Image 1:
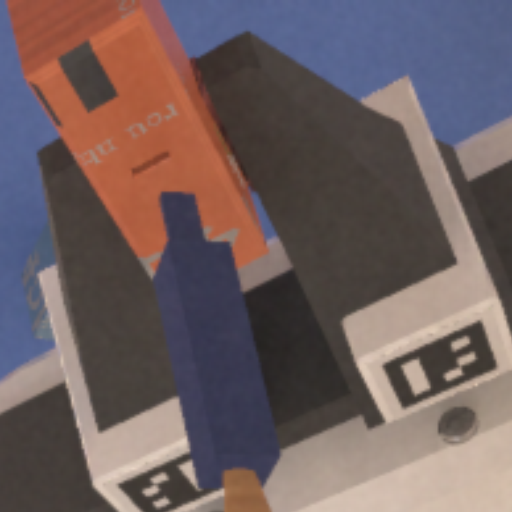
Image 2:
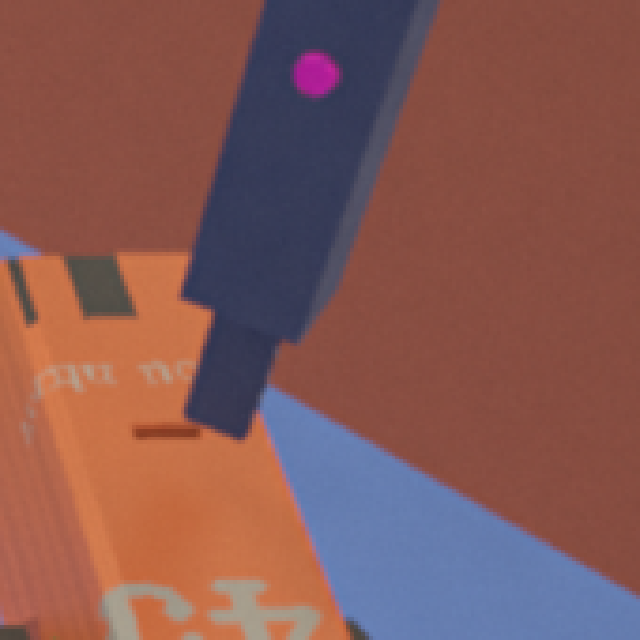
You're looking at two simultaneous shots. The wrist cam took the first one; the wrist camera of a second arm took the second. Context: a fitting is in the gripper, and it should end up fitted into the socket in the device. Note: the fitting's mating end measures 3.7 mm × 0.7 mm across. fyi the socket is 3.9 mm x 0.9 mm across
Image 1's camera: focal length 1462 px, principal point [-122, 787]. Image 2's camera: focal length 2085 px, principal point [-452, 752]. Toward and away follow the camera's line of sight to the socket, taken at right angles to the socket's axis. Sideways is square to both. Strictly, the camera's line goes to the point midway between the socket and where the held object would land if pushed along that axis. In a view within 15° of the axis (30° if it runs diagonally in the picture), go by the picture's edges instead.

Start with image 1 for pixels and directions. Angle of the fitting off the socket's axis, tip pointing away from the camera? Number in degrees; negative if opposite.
-1

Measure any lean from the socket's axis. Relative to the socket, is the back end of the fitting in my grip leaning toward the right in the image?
No

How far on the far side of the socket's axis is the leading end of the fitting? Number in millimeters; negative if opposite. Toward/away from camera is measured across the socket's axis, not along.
2.4

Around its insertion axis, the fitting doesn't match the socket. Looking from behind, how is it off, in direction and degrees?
Clockwise by 39°

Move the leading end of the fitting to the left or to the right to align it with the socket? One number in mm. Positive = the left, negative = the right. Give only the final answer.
1.6

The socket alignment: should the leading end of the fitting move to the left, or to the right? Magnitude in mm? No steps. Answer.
1.6 mm left
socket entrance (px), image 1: [151, 164]
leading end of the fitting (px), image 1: [176, 194]
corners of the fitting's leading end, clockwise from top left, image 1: [161, 191], [192, 192], [190, 197], [160, 196]
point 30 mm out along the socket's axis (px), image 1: [213, 386]
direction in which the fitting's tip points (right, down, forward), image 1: [-0.07, -0.90, 0.43]
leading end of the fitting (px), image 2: [214, 427]
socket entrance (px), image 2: [169, 430]
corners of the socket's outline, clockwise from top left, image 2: [132, 425], [201, 423], [205, 435], [136, 437]
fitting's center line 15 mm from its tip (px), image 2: [288, 199]
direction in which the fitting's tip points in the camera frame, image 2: [0.01, 0.61, 0.79]
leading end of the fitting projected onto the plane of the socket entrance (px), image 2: [201, 463]
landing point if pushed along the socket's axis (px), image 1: [171, 176]

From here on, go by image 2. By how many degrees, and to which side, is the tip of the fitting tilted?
2° to the right

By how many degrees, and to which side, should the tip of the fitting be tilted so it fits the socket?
2° to the left
